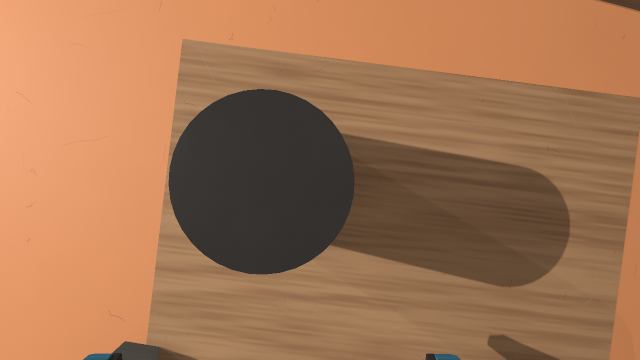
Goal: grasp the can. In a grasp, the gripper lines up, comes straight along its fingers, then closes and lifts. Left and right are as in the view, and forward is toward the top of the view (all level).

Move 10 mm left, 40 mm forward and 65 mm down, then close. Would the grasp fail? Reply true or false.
false

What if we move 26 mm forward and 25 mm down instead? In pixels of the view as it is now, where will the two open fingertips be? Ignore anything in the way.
[150, 255] and [408, 257]

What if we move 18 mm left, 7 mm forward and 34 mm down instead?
[108, 304] and [354, 305]

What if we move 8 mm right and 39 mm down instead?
[184, 318] and [421, 319]

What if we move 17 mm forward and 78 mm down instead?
[189, 254] and [384, 255]

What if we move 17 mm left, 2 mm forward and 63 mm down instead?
[138, 297] and [349, 298]
